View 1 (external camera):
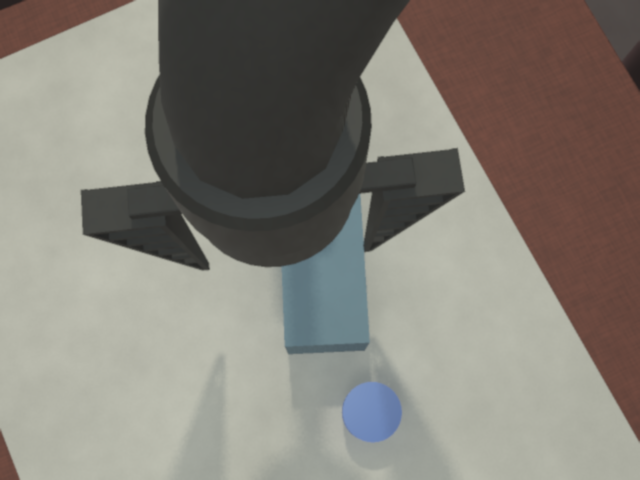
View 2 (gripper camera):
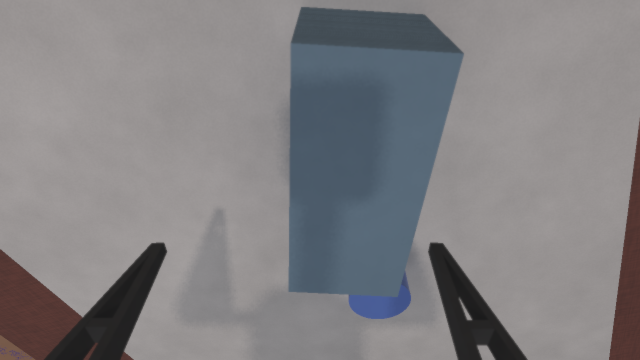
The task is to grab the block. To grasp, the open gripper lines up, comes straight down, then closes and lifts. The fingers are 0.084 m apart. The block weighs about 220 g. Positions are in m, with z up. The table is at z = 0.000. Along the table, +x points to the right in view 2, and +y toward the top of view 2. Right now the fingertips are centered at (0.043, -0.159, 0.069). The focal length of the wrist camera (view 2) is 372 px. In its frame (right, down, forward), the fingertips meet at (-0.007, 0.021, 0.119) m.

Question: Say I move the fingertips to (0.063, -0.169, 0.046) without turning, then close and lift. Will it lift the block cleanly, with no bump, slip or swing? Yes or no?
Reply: Yes
